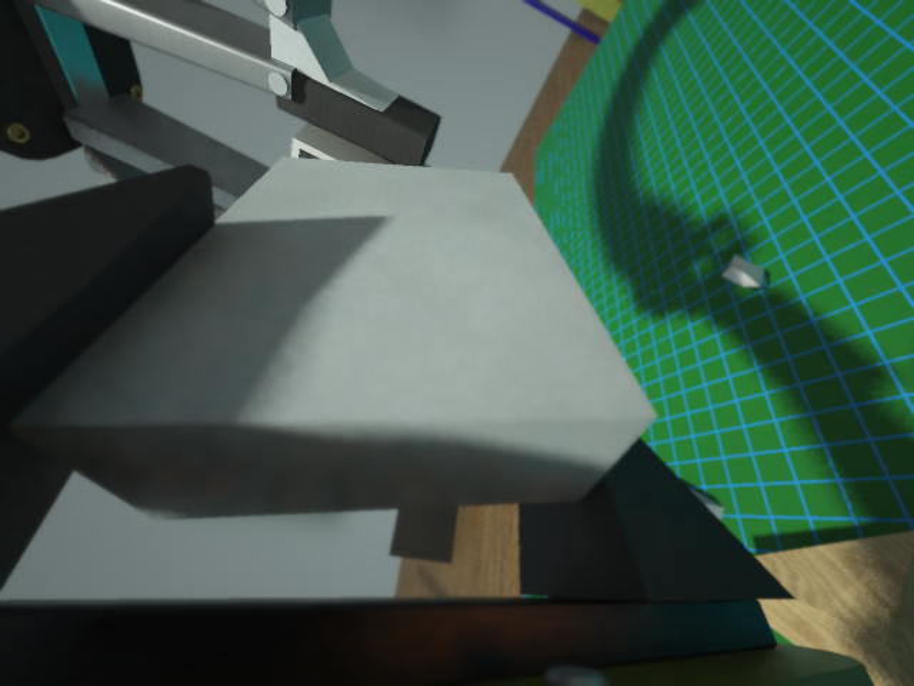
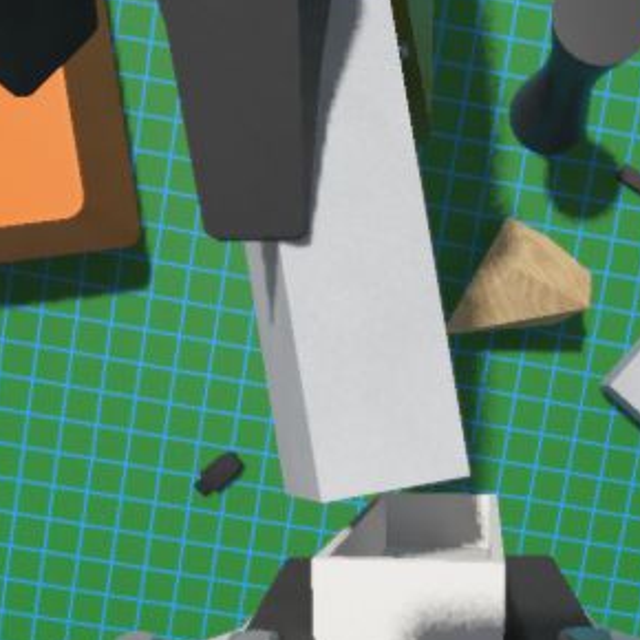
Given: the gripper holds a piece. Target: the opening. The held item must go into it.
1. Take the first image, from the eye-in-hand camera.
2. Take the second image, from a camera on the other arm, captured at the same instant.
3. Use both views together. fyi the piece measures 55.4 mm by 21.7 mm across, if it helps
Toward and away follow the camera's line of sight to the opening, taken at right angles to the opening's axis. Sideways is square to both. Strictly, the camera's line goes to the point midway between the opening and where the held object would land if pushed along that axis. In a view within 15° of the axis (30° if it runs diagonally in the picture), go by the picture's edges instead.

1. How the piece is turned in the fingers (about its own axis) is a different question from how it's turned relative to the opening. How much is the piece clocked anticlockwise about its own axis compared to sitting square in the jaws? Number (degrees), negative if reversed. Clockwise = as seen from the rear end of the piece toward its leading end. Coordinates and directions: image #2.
22
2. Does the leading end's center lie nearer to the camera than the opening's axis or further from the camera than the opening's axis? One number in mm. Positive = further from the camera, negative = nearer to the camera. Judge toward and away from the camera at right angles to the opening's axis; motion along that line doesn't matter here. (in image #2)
2.0
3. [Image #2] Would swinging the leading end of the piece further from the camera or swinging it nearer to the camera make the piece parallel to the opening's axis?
further
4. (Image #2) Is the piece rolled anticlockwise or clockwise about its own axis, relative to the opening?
anticlockwise
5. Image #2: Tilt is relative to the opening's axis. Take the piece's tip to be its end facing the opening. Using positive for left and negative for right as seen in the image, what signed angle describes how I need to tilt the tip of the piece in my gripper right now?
9°
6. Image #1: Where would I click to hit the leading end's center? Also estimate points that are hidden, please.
(402, 209)
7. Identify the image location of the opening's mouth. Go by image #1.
(391, 231)
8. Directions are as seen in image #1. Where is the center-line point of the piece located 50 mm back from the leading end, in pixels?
(390, 337)
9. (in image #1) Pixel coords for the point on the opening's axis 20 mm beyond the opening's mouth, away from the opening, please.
(377, 274)
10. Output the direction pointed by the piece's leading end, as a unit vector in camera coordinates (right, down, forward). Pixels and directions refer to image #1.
[-0.07, -0.70, 0.71]
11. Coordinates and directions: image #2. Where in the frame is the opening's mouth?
(426, 519)
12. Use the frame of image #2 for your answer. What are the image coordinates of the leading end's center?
(360, 487)
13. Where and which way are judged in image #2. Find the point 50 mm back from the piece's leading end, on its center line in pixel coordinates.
(314, 212)
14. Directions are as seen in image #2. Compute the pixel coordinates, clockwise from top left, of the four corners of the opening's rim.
(386, 493), (488, 495), (491, 559), (328, 556)
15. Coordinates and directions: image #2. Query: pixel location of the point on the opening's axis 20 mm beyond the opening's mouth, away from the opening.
(426, 406)
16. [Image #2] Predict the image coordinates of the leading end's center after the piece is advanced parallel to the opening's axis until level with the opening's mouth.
(360, 517)
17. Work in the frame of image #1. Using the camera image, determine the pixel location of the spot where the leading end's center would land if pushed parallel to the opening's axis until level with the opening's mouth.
(406, 199)
